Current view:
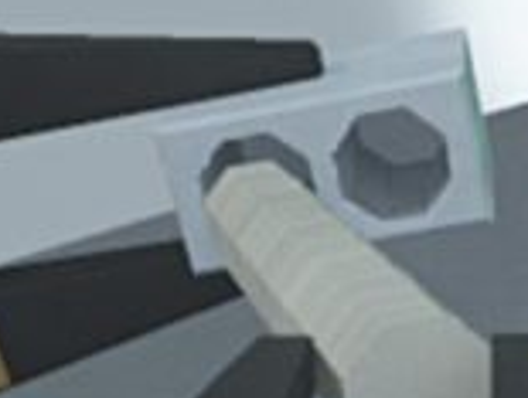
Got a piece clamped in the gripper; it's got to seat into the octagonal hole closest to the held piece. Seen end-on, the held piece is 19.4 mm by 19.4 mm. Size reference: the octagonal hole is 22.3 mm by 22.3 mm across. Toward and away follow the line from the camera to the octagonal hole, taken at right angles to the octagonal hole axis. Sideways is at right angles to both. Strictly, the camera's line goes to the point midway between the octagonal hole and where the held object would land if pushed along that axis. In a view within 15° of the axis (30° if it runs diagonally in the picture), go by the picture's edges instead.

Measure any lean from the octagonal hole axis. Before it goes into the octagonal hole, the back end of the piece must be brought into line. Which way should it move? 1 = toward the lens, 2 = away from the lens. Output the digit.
2

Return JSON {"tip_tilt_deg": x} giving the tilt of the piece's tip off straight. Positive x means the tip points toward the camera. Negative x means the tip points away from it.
{"tip_tilt_deg": -14}

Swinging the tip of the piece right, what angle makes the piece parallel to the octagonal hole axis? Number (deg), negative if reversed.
17

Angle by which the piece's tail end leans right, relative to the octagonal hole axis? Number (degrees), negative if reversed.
17

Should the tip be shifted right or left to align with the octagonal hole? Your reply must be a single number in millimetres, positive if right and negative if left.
-2

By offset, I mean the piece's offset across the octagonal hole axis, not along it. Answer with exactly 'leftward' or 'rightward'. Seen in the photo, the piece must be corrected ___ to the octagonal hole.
leftward
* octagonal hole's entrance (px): [258, 191]
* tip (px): [257, 213]
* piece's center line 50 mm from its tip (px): [326, 289]
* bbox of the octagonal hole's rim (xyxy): [200, 135, 316, 246]
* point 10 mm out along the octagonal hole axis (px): [250, 207]
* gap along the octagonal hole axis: 15 mm
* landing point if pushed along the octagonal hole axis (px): [269, 189]
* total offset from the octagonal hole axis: 2 mm
